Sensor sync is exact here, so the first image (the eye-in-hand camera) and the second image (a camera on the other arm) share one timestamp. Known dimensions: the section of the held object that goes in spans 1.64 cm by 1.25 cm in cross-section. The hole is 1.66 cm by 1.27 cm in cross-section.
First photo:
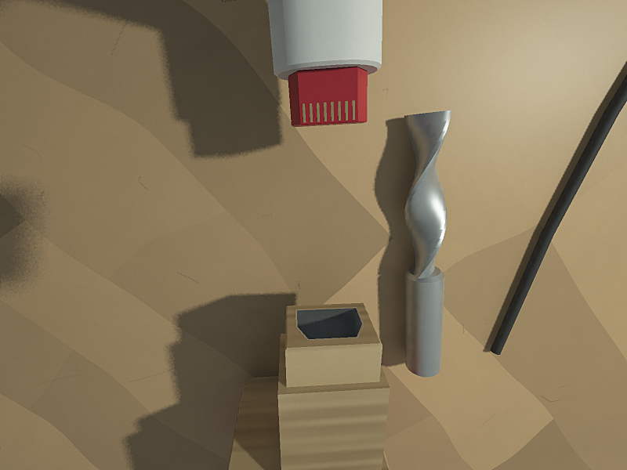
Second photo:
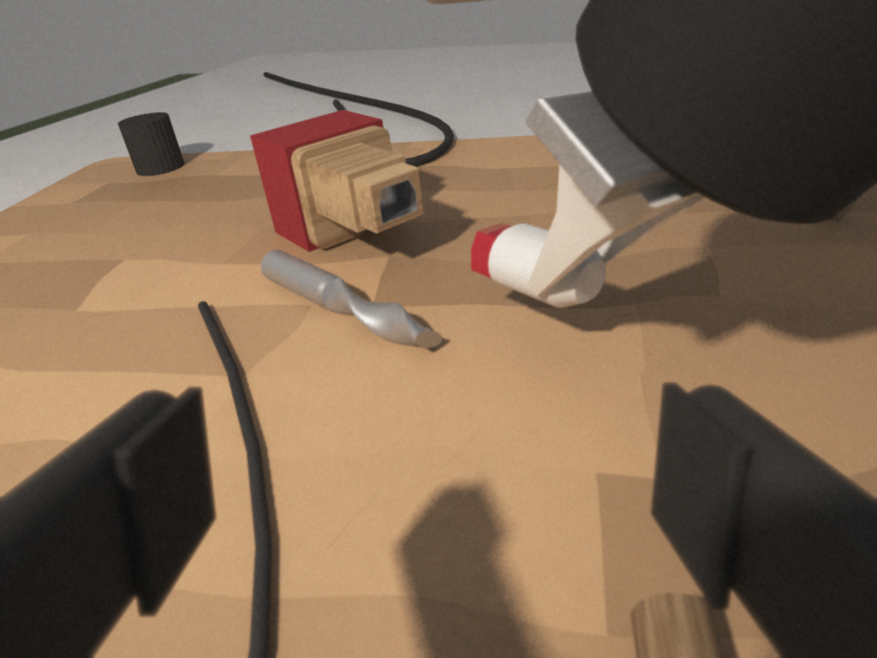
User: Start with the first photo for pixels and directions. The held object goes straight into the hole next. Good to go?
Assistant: No. Tilt the held object's rear end 3° to the right, pivoting on its tip. Turn it 7° anticlockwise, as seen from its rear end. Shift the held object 1 mm to the right and 4 mm toward the viewer. Then push it straight in.
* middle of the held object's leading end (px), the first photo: (329, 124)
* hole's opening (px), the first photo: (329, 322)
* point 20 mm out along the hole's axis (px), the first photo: (330, 250)
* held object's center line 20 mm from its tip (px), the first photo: (325, 17)
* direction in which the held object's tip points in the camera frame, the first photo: [0.05, 0.95, 0.32]
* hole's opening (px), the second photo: (398, 200)
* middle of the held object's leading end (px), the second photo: (488, 245)
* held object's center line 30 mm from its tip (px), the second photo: (563, 271)
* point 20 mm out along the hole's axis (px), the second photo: (431, 213)
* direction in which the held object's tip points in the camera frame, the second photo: [-0.67, -0.35, 0.65]
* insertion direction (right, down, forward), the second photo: [-0.63, -0.37, 0.68]
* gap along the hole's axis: 48 mm
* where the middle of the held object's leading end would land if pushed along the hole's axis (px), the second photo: (400, 209)
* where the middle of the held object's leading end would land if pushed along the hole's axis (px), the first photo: (326, 314)
